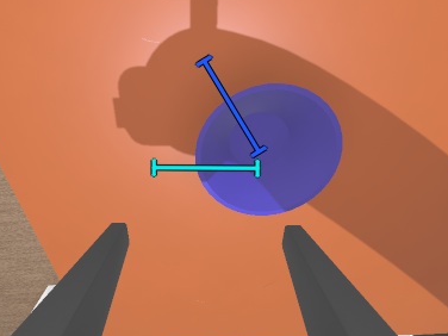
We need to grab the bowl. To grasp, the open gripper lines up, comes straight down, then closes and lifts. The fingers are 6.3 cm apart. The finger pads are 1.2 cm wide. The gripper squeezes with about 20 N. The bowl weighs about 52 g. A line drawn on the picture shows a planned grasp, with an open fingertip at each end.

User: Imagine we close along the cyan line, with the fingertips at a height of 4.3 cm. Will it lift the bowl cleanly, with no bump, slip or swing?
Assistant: No.
